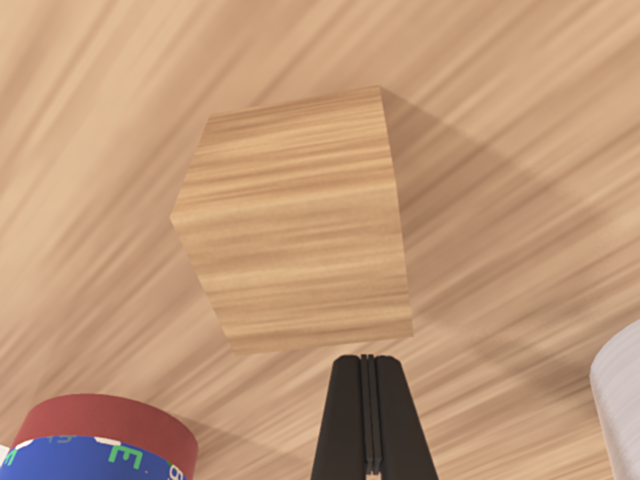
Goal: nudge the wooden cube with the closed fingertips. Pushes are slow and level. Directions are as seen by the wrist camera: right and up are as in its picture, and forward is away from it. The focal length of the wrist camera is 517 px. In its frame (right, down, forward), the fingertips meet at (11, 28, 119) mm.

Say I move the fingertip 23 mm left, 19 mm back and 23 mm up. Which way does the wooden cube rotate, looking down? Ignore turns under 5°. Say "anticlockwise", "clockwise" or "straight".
clockwise

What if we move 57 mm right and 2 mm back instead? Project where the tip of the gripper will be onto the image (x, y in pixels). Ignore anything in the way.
(622, 364)

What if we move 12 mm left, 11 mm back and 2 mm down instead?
(314, 383)
